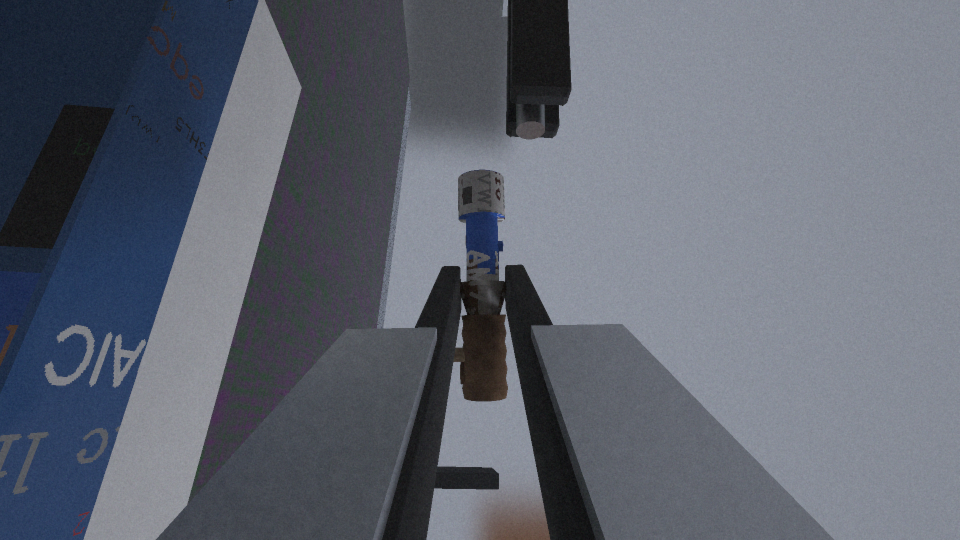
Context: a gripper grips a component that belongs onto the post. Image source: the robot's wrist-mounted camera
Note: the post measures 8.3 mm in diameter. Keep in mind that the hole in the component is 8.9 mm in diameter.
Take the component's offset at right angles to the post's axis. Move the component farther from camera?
No
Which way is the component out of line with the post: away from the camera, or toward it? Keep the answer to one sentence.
It is out of line away from the camera.
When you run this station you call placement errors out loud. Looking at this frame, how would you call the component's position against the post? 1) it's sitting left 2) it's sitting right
1
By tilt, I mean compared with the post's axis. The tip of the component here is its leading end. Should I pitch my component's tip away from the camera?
Yes.
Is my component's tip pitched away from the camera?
No.
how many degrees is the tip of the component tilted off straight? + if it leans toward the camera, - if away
+7°
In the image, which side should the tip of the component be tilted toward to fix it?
Right
